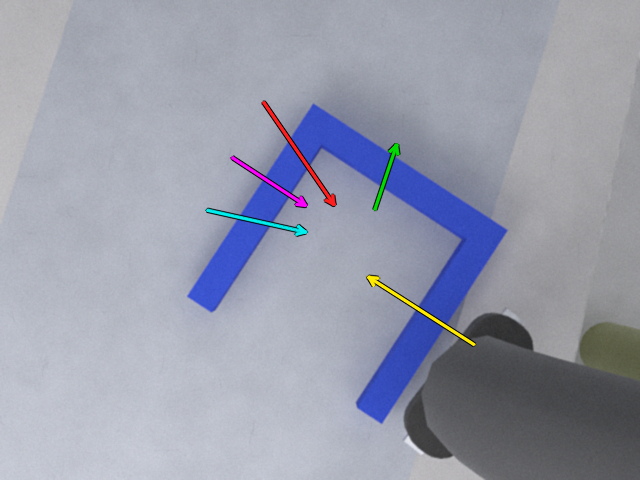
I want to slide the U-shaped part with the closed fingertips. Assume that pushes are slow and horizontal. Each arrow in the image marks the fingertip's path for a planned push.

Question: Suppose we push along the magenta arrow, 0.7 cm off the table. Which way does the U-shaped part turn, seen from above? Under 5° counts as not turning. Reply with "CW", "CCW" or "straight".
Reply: straight
